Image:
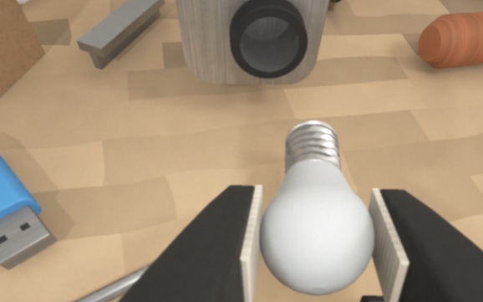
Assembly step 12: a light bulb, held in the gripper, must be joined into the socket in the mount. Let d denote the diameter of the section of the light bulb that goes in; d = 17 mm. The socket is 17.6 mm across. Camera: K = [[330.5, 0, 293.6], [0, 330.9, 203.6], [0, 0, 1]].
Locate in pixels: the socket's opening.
[269, 46]
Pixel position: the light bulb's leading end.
[311, 139]
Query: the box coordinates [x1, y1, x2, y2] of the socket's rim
[240, 17, 298, 71]
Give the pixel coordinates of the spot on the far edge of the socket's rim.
[275, 71]
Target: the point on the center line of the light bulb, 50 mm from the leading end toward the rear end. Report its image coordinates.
[318, 290]
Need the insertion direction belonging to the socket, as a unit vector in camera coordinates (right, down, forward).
[-0.14, -0.84, 0.52]
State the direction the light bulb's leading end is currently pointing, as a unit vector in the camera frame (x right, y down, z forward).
[0.00, -0.81, 0.58]
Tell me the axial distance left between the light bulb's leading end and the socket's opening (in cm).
2.13 cm
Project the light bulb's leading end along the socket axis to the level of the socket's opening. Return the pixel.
[301, 94]
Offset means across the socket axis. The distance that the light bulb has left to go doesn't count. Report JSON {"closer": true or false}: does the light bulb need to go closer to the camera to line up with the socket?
{"closer": true}
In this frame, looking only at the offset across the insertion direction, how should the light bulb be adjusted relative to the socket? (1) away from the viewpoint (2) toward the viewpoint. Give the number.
2
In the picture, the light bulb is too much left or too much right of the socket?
Too much right
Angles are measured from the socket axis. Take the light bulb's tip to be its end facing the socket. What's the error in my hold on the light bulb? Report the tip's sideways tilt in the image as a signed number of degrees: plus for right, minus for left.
7°
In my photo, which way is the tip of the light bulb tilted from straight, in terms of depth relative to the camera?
Away from the camera
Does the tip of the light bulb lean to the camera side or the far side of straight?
It leans to the far side, by 6°.
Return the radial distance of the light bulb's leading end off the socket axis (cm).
2.15 cm
